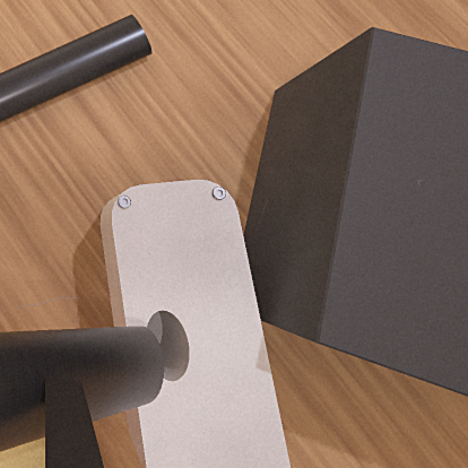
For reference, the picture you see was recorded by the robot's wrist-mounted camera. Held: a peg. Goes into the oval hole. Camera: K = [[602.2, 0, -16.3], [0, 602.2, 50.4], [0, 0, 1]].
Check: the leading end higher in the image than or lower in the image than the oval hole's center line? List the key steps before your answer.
Leading end at [141, 364], oval hole at [167, 345]
Gap along the axis ≈ 20.9 mm
Pushed straight in, it lands at [133, 351]
Its miss has a component of 7.2 px down in the image
Scale that way ≈ 3.27 px/mm
Offset = 7.2 / 3.27 = 2.2 mm
=> Lower
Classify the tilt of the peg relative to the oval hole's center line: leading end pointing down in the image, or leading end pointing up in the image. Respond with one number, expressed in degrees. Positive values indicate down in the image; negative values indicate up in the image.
+5
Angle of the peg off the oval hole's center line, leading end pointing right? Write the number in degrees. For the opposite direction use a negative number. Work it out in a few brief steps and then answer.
Leading end at [141, 364]
50 mm back along its center line: [68, 377]
If it were straight, that would be at [173, 408]
The difference has a component of 101.0 px left
At about 4.34 px/mm, that's 101.0 / 4.34 = 23.3 mm
Its tail end leans asin(23.3 / 50) = 28° that way, so its leading end points right
=> +28
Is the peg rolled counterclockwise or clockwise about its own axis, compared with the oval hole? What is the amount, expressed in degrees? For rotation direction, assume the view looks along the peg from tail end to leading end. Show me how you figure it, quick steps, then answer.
Across its leading end, its midline runs from [141, 403] to [141, 326]
Matched to the oval hole, that would run from [147, 404] to [136, 326]
So it's rolled about 9° clockwise
=> Clockwise, 9°
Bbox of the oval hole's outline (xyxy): [145, 310, 189, 381]
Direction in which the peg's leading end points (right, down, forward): [0.56, 0.33, 0.76]
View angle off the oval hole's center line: 13°
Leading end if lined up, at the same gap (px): [179, 357]
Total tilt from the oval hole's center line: 28°
